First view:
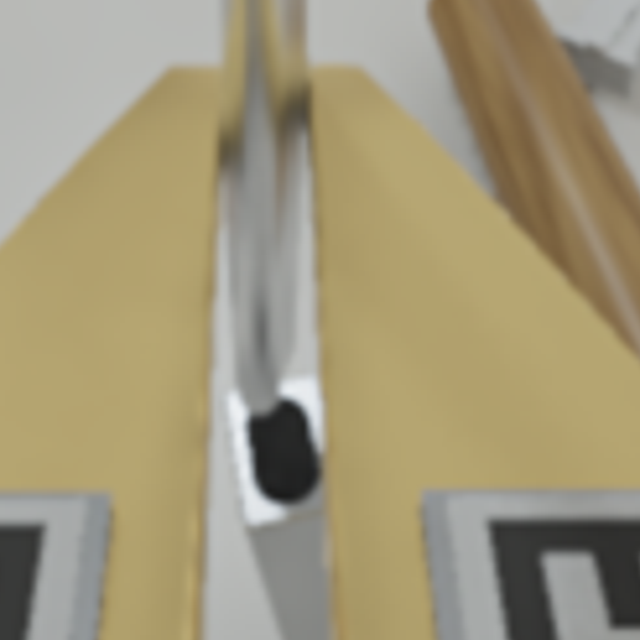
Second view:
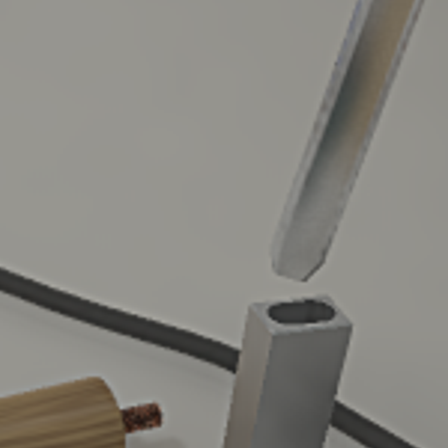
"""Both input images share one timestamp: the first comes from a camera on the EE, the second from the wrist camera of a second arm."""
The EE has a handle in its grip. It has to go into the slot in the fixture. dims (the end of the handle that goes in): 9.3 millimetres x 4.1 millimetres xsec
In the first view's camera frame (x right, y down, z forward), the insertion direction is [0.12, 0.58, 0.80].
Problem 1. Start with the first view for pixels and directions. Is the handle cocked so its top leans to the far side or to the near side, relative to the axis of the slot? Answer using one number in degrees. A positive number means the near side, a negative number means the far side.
13
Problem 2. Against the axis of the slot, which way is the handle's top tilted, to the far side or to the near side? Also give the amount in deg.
Near side, 13 degrees
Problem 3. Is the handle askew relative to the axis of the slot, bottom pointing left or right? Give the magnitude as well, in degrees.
Left, 4 degrees
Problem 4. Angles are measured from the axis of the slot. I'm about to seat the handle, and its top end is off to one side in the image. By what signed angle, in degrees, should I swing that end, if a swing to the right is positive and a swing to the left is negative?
-4°
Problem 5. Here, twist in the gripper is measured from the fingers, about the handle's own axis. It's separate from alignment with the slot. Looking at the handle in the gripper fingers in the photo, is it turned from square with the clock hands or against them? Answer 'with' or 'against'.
with
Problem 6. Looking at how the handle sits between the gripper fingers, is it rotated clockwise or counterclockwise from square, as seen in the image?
Clockwise
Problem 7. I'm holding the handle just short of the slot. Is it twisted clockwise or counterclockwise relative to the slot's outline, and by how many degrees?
Clockwise, 26 degrees.
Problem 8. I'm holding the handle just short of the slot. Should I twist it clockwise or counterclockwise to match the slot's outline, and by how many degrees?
Counterclockwise, 26 degrees.
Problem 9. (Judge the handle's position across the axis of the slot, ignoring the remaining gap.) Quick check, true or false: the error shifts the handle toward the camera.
False
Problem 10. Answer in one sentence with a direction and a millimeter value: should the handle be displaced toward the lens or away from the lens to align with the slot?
It should be displaced 3.7 mm toward the lens.
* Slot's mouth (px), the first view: (281, 448)
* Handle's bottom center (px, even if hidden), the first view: (266, 378)
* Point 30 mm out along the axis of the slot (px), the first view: (238, 287)
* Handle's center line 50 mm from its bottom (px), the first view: (265, 161)
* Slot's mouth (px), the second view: (301, 312)
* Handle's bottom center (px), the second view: (289, 276)
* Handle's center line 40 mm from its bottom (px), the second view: (378, 34)
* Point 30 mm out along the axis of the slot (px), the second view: (336, 148)
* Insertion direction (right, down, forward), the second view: [-0.06, 0.78, 0.63]
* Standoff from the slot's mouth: 7.6 mm
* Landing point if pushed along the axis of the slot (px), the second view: (281, 314)
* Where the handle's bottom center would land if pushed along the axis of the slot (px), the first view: (275, 415)
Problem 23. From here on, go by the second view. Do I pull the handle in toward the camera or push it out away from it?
Push it out away from the camera, 1.9 mm.
